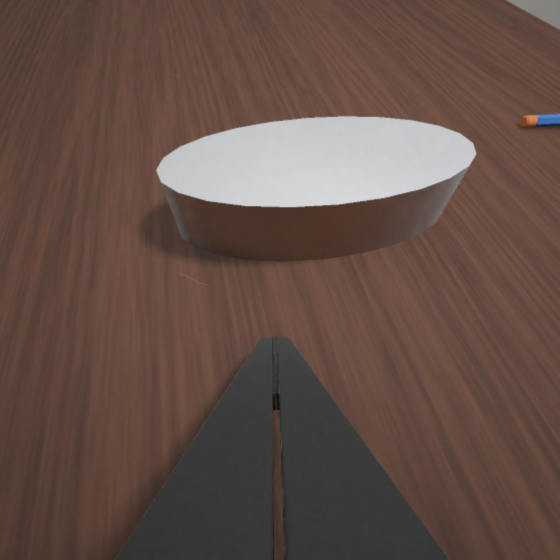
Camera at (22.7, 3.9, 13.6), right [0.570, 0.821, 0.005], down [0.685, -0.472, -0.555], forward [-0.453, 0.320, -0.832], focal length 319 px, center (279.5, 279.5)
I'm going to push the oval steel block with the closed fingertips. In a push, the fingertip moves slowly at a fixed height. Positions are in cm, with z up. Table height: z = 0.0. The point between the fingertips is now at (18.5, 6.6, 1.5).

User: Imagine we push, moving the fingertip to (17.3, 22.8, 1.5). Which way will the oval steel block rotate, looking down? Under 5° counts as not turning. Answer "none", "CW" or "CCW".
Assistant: none

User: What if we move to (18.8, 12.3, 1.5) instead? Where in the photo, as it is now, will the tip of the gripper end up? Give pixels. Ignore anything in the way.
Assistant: (382, 281)

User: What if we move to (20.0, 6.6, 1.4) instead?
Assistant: (297, 374)
